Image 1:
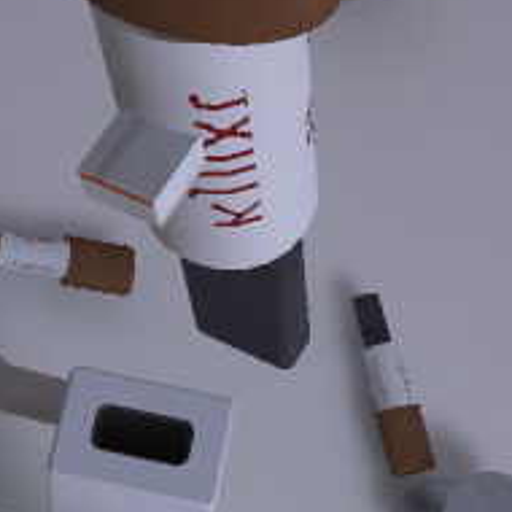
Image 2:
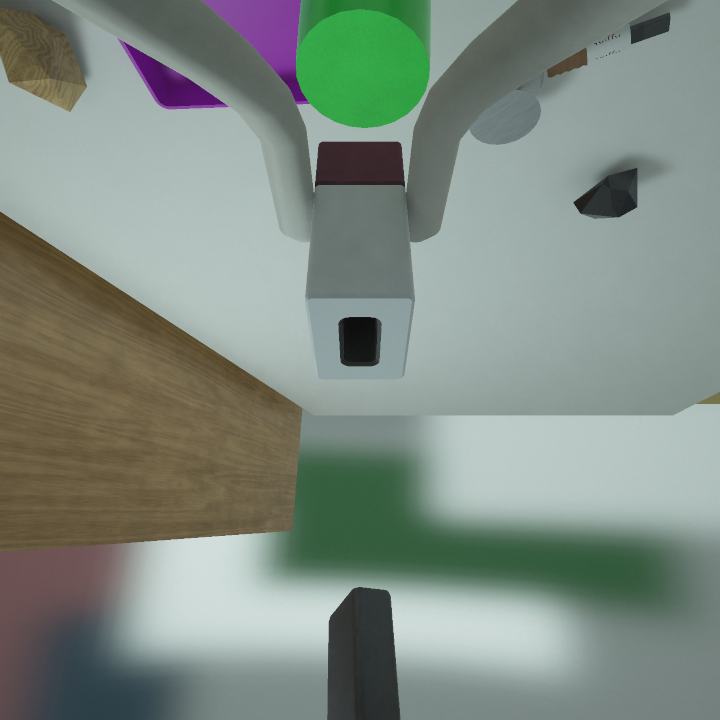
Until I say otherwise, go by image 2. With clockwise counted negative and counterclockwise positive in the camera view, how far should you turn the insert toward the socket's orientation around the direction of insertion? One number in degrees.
+20°
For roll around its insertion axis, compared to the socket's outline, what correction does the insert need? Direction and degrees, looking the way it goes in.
Counterclockwise 20°
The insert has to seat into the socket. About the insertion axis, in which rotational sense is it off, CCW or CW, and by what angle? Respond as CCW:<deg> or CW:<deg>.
CW:20
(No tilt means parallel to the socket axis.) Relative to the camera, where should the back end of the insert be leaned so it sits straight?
Away from the camera
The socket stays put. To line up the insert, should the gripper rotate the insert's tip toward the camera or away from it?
Rotate the tip 13° toward the camera.
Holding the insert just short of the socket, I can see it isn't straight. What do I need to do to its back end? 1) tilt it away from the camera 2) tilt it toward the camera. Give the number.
1
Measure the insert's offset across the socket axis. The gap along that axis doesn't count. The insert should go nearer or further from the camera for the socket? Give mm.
Nearer, 8.0 mm.
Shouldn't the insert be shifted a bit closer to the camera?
Yes
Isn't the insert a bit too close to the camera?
No
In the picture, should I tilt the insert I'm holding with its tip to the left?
No
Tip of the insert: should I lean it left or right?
Right.
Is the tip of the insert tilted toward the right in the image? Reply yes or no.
no
